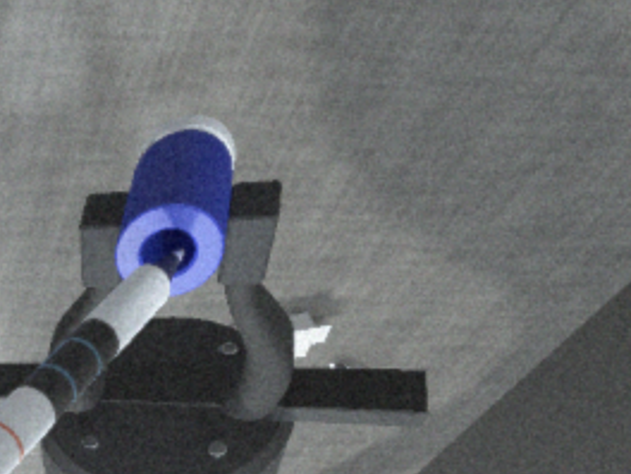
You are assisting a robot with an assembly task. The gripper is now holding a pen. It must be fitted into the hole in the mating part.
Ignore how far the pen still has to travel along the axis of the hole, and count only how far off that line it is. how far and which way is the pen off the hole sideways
3 mm right
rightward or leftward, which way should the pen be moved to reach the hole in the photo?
leftward
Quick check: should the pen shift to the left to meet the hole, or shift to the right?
It should shift to the left.
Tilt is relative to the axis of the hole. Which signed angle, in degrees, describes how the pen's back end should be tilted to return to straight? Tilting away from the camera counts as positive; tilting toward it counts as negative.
+7°
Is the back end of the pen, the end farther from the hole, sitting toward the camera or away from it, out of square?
Toward the camera
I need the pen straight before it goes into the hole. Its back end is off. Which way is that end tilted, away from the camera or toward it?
Toward the camera.
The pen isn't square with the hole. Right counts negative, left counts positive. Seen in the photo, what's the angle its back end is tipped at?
20°
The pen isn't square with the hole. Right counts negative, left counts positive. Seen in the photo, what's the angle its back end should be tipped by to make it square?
-20°
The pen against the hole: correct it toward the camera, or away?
away
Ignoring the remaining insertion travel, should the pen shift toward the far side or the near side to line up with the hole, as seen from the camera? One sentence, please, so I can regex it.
It should shift toward the far side.
